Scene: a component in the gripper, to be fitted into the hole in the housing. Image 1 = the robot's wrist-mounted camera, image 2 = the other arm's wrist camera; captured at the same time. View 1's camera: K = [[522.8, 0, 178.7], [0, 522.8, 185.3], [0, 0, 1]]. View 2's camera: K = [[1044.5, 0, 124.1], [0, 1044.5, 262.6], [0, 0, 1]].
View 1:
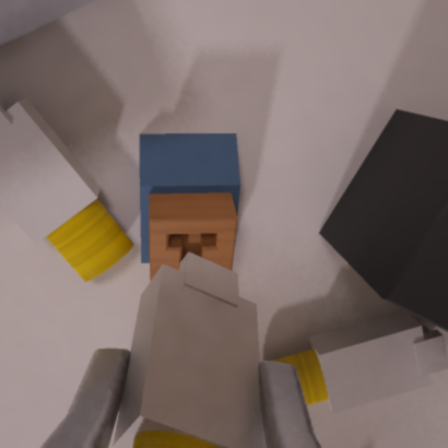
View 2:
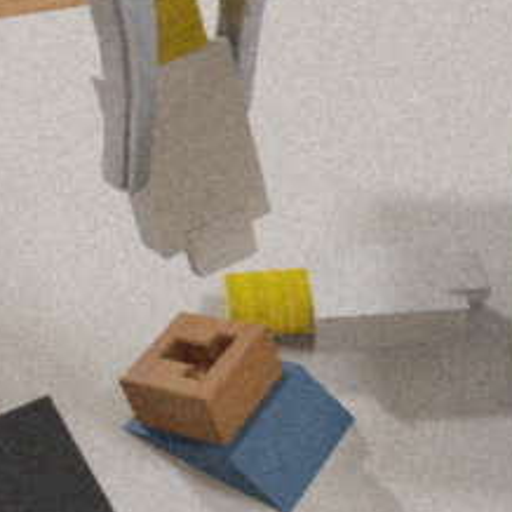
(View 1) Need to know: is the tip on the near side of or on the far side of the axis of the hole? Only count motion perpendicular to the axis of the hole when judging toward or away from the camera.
near side
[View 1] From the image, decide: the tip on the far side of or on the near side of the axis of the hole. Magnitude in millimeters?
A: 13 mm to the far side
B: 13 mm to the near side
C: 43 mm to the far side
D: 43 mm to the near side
B
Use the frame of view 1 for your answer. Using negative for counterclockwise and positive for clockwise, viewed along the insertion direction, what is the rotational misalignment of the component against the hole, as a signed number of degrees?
+26°
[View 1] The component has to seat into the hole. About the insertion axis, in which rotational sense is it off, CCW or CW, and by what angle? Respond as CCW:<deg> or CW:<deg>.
CW:26
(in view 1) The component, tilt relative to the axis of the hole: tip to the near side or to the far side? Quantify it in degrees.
near side, 1 degree
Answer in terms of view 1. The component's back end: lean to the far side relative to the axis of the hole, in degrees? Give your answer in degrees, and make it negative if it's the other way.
1
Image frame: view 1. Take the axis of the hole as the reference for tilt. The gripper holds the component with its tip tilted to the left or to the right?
The tip is tilted to the right.
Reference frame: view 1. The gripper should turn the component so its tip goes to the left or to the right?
So the tip goes to the left.
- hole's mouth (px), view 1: (192, 253)
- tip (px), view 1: (199, 278)
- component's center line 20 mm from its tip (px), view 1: (193, 368)
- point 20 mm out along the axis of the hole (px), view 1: (200, 317)
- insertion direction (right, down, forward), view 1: [-0.06, -0.55, 0.83]
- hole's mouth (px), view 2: (192, 352)
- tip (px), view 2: (214, 257)
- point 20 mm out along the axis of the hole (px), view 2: (155, 263)
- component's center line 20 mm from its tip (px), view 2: (182, 143)
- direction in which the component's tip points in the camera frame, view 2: [0.28, 0.88, 0.39]
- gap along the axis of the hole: 22 mm
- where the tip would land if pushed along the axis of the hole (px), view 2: (253, 360)
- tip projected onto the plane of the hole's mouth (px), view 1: (190, 211)
